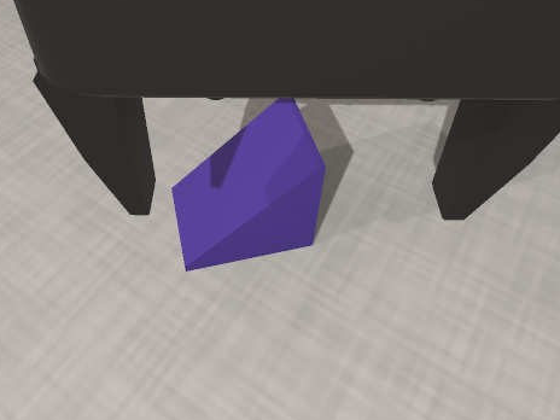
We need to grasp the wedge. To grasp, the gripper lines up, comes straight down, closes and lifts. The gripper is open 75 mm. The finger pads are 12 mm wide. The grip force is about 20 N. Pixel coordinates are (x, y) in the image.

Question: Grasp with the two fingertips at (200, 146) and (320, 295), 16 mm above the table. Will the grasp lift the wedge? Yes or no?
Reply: Yes
